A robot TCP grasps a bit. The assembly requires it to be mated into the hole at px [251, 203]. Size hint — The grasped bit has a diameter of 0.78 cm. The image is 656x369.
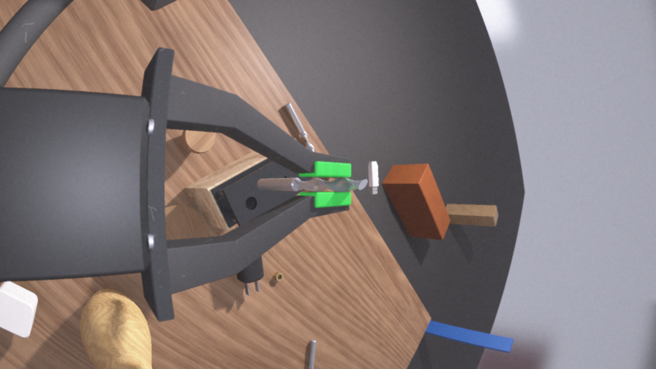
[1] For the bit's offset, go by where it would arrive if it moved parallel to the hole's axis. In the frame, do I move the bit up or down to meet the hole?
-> down

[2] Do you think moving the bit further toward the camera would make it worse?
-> Yes

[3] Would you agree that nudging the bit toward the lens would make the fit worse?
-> Yes
